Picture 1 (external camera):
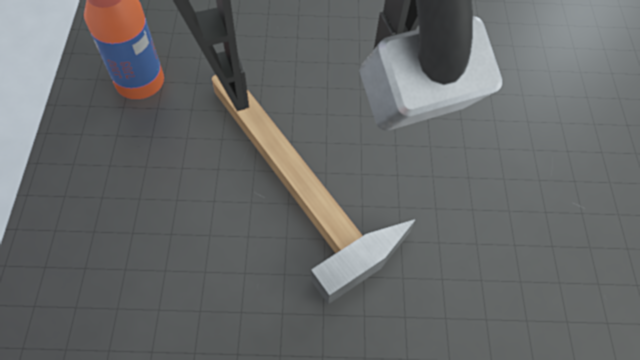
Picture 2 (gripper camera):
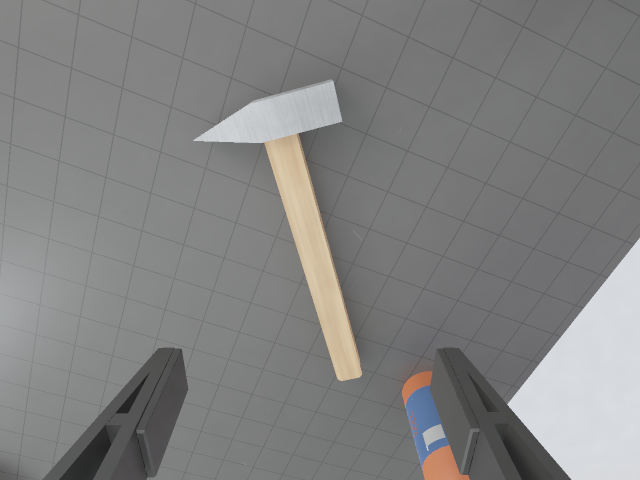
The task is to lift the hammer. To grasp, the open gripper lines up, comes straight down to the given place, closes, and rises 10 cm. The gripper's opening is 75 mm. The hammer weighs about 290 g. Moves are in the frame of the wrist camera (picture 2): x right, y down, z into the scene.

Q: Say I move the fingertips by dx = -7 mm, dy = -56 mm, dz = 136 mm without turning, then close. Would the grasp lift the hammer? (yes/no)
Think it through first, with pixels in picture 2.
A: Open fingertips: (246, 213) and (362, 214)
Their height above the table: 13 mm
Way in: clear.
The fingers overlap it by 4 mm from their tips.
Width at the pads: 24 mm
Once gripped, the pads press on it head-on.
Weight: about 290 g
Center of mass: (286, 138), 49 mm horizontally from the middle of where it's gripped
The pads can hold that.
Answer: yes
